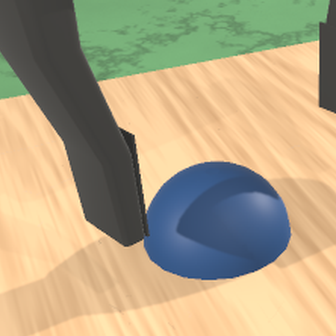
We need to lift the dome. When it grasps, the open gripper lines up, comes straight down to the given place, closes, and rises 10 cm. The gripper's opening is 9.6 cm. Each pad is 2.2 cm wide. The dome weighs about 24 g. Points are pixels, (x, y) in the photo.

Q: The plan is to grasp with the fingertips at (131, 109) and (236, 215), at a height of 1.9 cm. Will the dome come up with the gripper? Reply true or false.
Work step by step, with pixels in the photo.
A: Way in: a finger hits the dome at (240, 214).
Answer: false
